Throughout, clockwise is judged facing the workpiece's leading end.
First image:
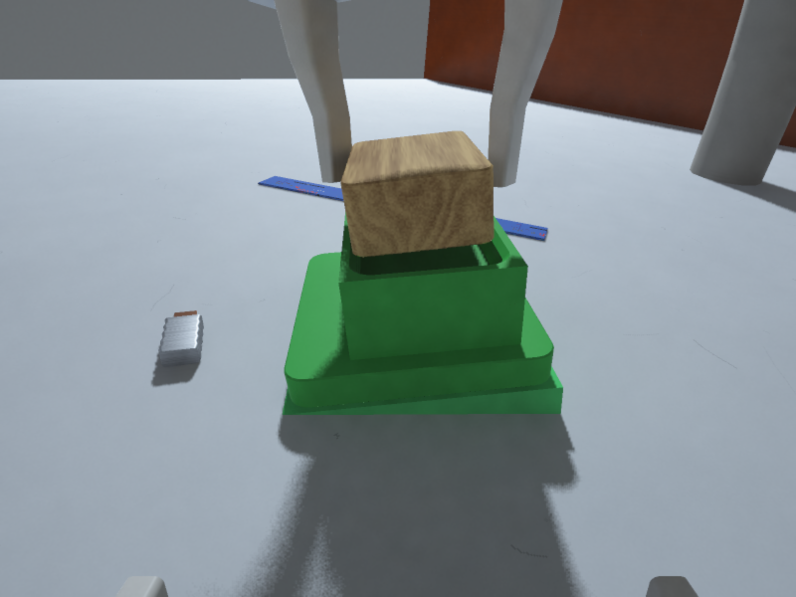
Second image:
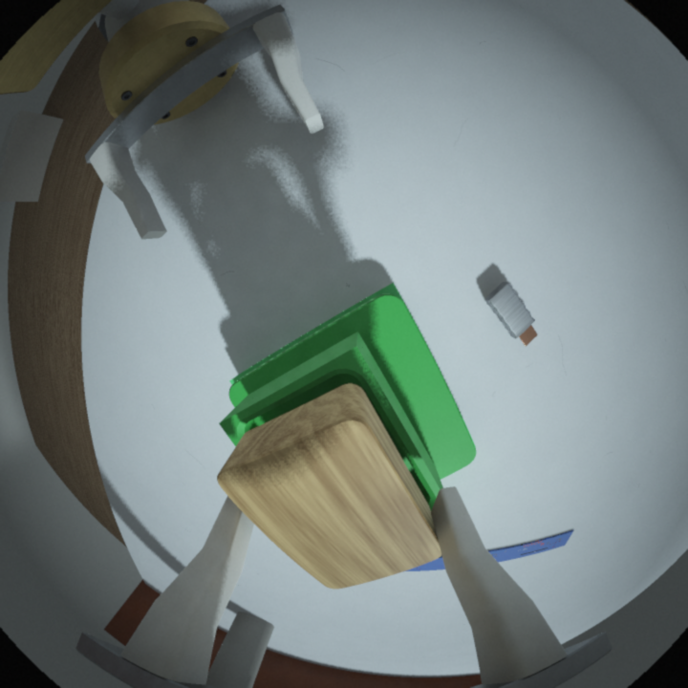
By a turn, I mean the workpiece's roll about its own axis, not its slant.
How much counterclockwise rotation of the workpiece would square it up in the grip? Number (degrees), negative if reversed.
28.5

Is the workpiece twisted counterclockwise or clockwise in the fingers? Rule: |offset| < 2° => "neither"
clockwise
